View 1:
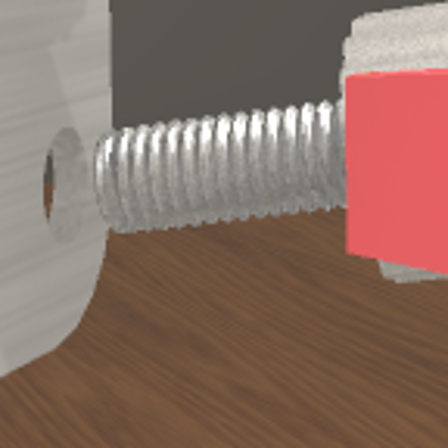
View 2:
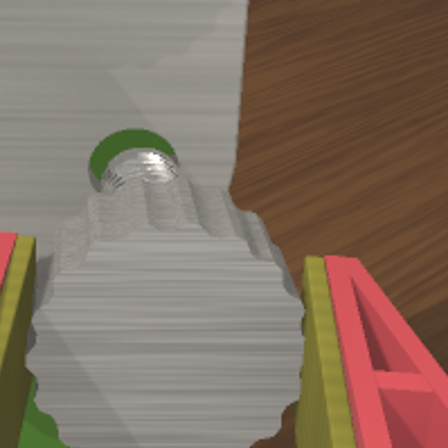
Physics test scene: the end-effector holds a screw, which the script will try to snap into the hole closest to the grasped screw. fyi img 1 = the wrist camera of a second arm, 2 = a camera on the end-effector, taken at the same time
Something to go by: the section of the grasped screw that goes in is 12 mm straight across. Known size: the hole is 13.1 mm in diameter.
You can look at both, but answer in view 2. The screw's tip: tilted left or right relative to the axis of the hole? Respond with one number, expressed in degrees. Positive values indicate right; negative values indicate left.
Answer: -1

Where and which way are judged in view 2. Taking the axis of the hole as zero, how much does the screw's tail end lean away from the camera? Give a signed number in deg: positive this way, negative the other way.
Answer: -8

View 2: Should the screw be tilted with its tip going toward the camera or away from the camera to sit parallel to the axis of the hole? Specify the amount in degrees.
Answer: toward, 8 degrees

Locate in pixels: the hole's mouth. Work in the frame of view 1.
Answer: (66, 185)

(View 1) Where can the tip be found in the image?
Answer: (112, 182)

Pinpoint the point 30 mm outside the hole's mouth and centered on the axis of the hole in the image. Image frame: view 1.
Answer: (326, 193)

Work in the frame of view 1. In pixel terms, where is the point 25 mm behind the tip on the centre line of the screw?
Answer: (327, 155)

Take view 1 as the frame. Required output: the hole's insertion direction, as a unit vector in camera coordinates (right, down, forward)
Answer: [-0.95, -0.01, 0.31]

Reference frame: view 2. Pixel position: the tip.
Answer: (141, 185)

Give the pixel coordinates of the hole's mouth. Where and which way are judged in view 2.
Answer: (133, 168)

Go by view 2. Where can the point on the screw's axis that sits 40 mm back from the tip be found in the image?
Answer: (166, 340)

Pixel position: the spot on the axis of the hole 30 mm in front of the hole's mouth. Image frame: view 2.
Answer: (147, 300)

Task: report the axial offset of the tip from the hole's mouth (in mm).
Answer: 5.2 mm

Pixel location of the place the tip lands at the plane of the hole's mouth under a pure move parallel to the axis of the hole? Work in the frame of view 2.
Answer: (139, 166)

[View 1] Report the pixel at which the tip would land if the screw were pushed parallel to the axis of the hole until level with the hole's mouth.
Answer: (69, 180)

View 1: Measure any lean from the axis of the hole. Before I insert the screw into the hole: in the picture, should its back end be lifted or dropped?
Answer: Dropped
